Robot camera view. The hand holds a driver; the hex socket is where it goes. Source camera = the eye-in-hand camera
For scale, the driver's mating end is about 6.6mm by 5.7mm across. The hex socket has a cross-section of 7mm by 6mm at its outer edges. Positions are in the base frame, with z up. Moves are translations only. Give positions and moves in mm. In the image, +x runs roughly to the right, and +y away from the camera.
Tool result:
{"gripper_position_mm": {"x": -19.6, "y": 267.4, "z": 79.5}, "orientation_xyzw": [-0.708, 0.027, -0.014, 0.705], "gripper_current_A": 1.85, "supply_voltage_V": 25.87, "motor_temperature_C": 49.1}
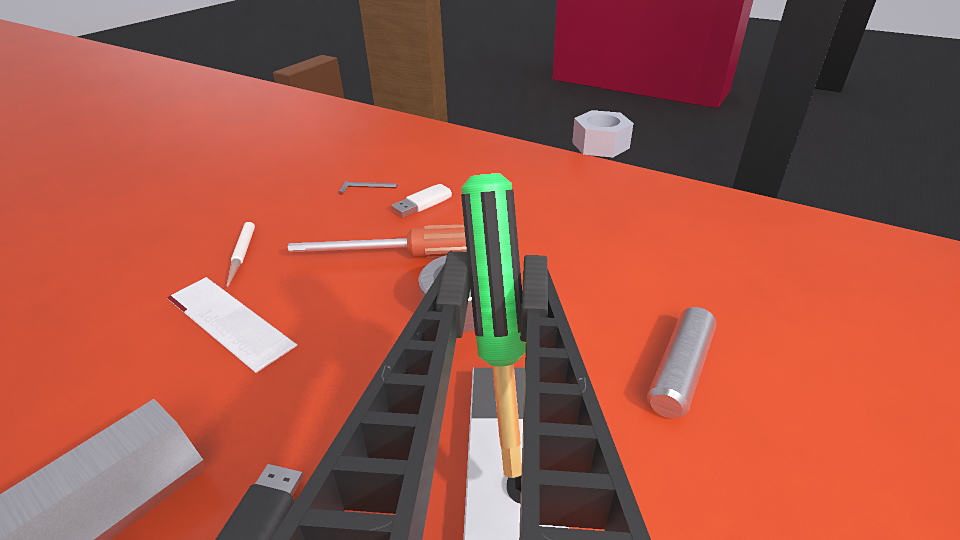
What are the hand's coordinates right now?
{"x": -19.6, "y": 267.4, "z": 79.5}

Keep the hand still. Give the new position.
{"x": -19.6, "y": 267.4, "z": 79.5}

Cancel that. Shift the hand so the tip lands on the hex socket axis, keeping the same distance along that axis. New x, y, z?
{"x": -15.6, "y": 272.5, "z": 79.5}
